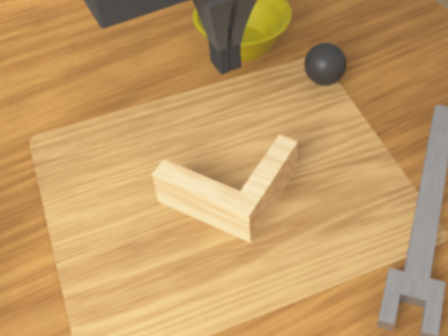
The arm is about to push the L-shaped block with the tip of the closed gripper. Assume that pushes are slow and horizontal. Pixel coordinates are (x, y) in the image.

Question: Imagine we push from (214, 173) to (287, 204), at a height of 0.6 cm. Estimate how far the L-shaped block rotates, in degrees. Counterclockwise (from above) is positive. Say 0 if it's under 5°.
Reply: -29

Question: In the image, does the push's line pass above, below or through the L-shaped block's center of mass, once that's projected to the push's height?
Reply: Above it

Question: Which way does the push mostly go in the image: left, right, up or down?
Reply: right
